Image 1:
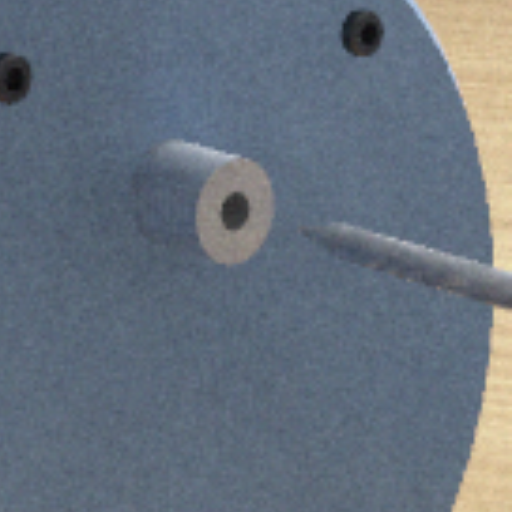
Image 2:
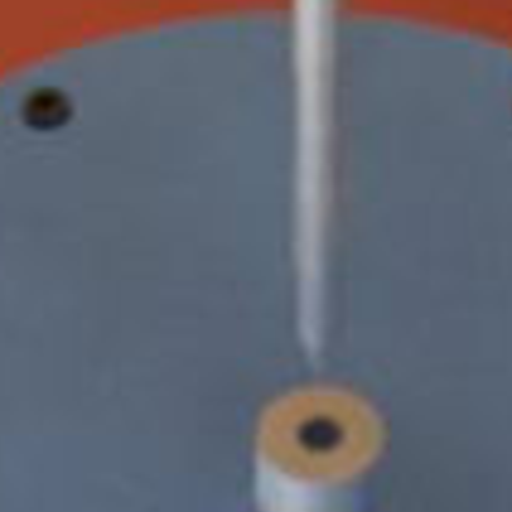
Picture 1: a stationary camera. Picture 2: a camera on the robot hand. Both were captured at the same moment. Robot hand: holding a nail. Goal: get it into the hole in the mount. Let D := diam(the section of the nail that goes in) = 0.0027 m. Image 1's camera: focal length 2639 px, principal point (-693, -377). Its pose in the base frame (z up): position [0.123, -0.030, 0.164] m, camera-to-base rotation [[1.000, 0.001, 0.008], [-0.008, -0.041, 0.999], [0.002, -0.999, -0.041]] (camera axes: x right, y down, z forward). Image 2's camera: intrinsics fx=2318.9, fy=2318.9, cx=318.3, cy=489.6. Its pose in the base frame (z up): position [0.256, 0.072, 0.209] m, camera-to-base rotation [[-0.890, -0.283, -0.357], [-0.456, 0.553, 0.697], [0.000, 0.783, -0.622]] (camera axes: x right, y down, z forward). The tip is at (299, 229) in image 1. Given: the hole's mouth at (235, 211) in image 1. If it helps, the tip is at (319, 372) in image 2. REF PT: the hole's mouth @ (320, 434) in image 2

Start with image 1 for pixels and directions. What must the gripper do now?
It's lined up and straight, so guide it straight in.
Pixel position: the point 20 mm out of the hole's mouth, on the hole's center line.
(444, 274)
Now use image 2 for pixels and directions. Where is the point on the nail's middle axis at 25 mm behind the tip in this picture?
(319, 87)
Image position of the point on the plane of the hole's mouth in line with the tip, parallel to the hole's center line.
(319, 436)
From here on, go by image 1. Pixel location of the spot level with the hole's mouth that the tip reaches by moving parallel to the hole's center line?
(235, 209)
